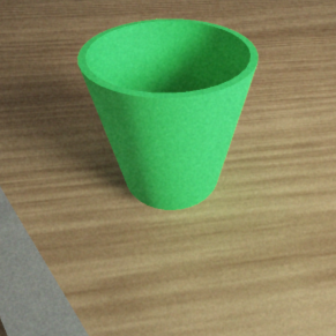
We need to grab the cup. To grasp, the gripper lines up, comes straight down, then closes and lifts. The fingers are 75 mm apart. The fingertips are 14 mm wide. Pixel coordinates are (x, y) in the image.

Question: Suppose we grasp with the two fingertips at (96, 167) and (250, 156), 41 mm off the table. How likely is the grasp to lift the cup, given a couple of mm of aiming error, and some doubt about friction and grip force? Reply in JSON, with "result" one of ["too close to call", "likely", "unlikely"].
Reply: {"result": "too close to call"}
